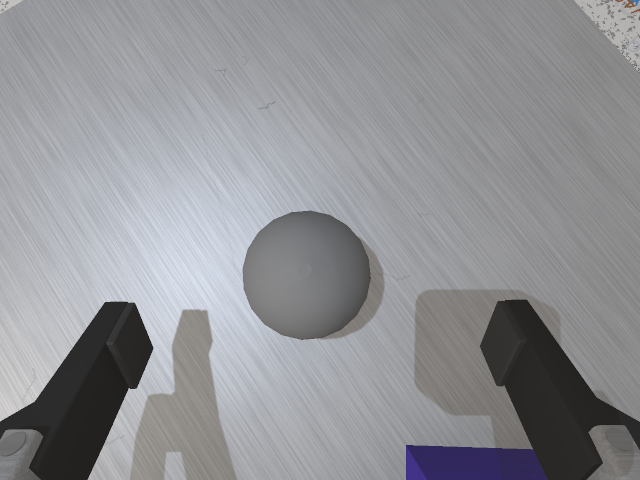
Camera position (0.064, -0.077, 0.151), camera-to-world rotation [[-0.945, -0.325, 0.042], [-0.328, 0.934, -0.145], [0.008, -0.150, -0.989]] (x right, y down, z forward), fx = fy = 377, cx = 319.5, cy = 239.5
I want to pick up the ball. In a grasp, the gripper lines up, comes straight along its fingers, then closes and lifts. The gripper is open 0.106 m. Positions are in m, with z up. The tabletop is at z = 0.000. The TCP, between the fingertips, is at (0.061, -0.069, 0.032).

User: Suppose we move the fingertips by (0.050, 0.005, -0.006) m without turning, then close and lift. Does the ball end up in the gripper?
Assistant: No

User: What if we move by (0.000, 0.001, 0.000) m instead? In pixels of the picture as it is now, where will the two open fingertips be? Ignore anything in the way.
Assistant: (144, 328) and (486, 327)

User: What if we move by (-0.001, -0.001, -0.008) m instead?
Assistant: (159, 323) and (479, 321)
